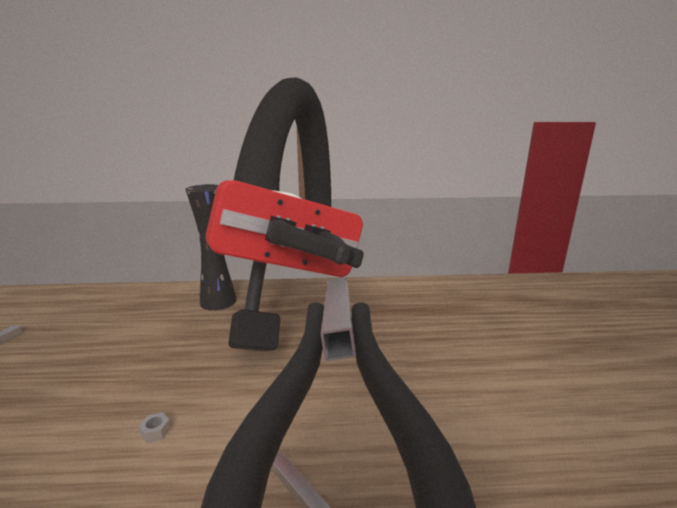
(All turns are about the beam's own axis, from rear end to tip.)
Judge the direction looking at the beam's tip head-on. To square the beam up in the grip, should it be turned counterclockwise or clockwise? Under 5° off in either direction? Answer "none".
Counterclockwise
